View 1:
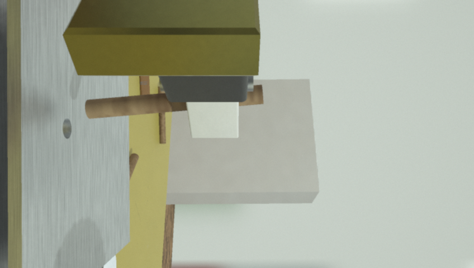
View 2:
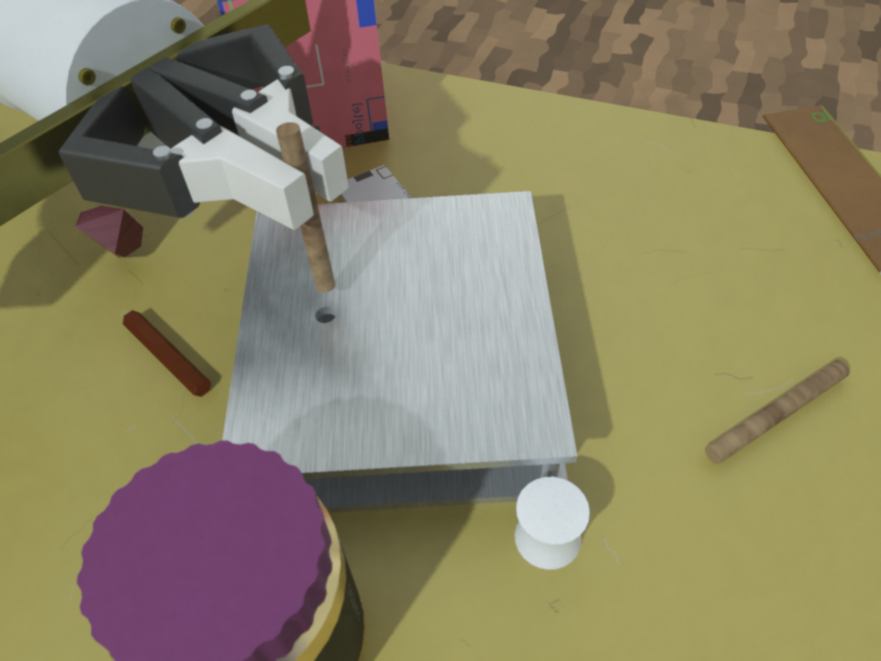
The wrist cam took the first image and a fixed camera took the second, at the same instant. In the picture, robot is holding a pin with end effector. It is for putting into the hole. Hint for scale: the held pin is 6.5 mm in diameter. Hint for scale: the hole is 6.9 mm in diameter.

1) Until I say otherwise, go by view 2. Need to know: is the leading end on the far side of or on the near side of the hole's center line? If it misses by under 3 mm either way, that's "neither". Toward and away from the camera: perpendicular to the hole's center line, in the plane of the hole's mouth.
far side

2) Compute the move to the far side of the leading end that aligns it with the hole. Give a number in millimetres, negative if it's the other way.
-6

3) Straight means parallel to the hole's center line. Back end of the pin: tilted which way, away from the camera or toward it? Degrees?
Away from the camera, 4°
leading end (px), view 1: [88, 109]
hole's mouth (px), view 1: [67, 128]
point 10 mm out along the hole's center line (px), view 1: [96, 128]
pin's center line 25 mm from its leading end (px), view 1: [162, 102]
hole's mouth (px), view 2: [325, 314]
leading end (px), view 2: [325, 285]
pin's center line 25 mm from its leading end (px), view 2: [311, 226]
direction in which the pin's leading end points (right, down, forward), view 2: [0.06, 0.67, 0.74]
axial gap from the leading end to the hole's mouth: 7 mm
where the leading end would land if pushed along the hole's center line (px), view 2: [328, 299]
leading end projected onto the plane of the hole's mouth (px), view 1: [68, 109]
